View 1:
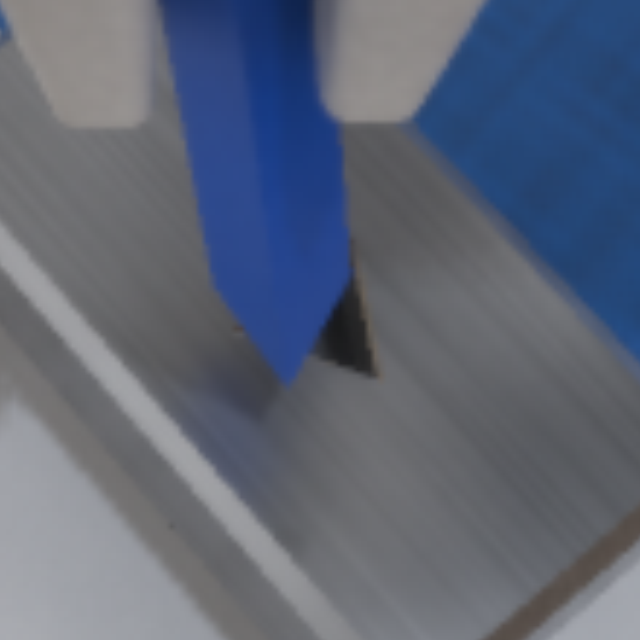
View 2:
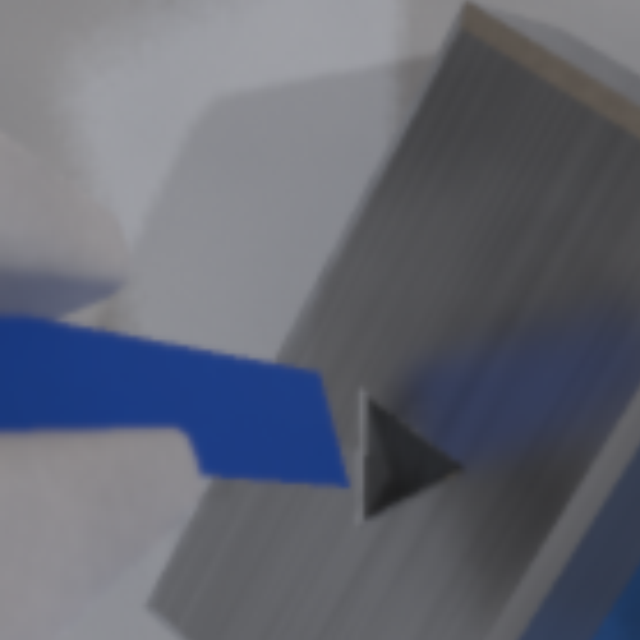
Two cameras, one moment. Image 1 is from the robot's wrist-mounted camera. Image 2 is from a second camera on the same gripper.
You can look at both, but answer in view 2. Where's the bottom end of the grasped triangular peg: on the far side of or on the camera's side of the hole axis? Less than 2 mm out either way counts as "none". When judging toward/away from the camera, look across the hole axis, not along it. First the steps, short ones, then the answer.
View 2: tip at (305, 440), hole at (393, 462)
View 1: tip at (284, 316), hole at (323, 316)
Let g be the gap along the axis, d the offset away from view 2's camera, and s the offset downward in view 2
s ≈ -2.3 mm
In view 2 it looks 5.9 mm out along the axis: 0.51 g + 0.86 d + 0.01 s = 5.9
In view 1 it looks -0.3 mm out along the axis: 0.36 g - 0.93 d - 0.02 s = -0.3
Solving: g = 6.6 mm, d = 2.9 mm
So: far side
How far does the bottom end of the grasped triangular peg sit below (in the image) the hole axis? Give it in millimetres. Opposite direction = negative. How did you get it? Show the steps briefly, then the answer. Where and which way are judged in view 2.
Tip at (305, 440), hole at (393, 462)
Gap along the axis ≈ 6.6 mm
Pushed straight in, it lands at (354, 435)
Its miss has a component of 31.8 px up in the image
Scale that way ≈ 13.91 px/mm
Offset = 31.8 / 13.91 = 2.3 mm
So: -2.3
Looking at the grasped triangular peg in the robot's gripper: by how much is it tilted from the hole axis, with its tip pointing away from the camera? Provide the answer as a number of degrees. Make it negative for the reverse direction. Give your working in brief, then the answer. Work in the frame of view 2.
Tip at (305, 440)
30 mm back along its center line: (45, 408)
If it were straight, that would be at (11, 471)
The difference has a component of 37.2 px towards the camera
At about 13.56 px/mm, that's 37.2 / 13.56 = 2.7 mm
Its tail end leans asin(2.7 / 30) = 5° that way, so its tip points away from the camera
So: 5
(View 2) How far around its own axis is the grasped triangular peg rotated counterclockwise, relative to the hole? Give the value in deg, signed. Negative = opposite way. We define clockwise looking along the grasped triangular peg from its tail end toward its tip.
-37
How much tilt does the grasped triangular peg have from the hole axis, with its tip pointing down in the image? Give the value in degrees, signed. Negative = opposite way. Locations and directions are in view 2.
6
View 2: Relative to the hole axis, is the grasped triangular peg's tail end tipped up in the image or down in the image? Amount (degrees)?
up, 6 degrees
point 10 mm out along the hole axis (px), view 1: (331, 257)
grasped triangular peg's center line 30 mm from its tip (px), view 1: (246, 34)
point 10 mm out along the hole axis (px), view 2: (317, 472)
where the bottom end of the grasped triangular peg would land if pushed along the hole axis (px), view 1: (280, 354)
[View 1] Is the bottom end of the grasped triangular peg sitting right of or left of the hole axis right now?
left
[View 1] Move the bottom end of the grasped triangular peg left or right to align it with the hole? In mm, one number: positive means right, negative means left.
2.4
